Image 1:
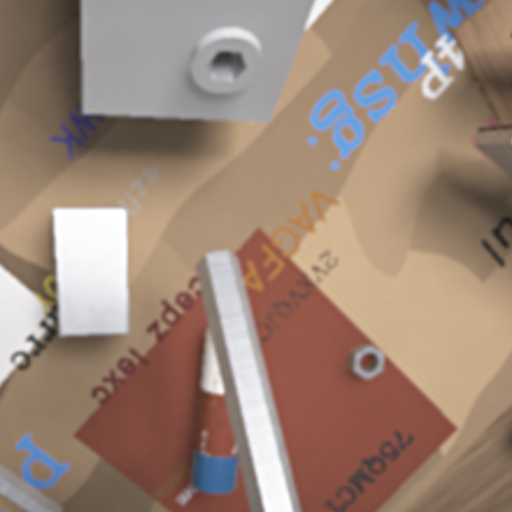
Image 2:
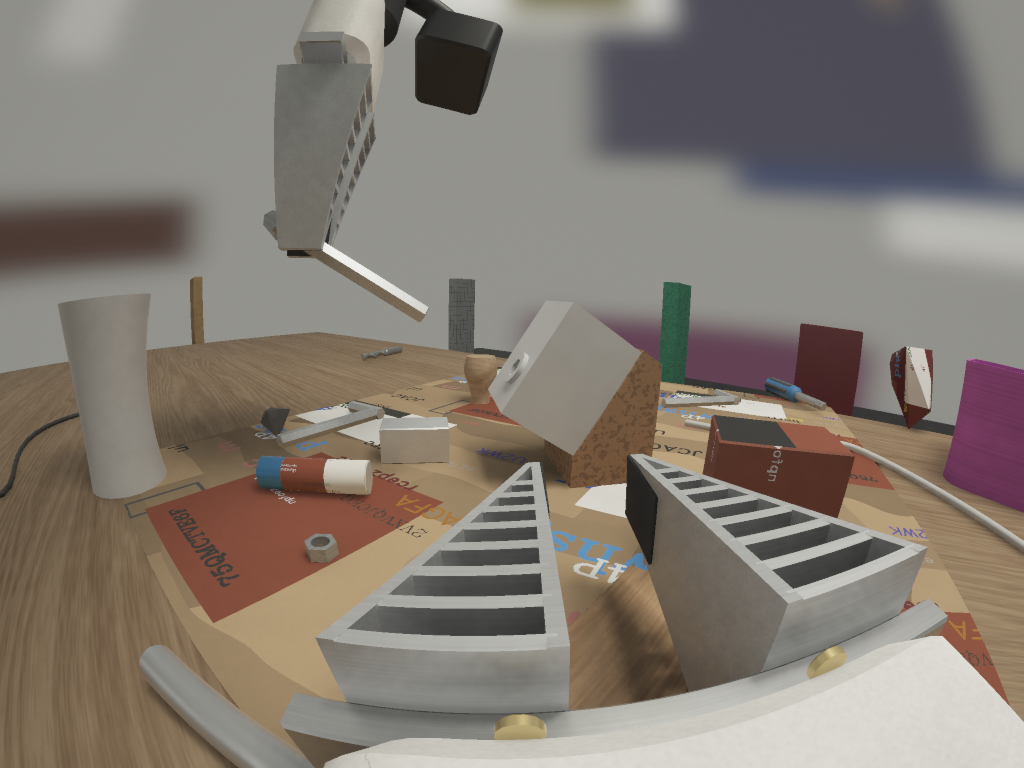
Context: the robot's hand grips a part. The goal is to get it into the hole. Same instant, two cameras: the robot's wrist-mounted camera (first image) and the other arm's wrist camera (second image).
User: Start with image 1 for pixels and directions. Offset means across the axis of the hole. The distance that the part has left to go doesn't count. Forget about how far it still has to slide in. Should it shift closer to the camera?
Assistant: Yes
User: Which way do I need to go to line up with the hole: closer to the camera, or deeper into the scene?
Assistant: Closer to the camera.
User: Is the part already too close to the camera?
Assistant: No
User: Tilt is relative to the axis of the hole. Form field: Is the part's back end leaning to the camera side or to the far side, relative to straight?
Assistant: The back end leans 2° to the far side.
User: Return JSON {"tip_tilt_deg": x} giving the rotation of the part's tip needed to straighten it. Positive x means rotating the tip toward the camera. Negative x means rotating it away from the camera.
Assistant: {"tip_tilt_deg": -2}
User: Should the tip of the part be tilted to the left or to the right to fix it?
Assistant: The tip should be tilted to the right.
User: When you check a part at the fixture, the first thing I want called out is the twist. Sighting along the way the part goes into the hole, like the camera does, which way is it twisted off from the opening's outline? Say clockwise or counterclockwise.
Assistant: counterclockwise
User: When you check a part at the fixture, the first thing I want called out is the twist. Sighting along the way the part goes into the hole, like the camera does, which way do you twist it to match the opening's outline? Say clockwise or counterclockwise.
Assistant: clockwise
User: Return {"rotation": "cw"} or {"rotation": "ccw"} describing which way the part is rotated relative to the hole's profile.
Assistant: {"rotation": "ccw"}
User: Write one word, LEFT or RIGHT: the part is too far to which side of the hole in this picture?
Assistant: LEFT
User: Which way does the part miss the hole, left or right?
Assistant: left
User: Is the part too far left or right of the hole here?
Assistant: left
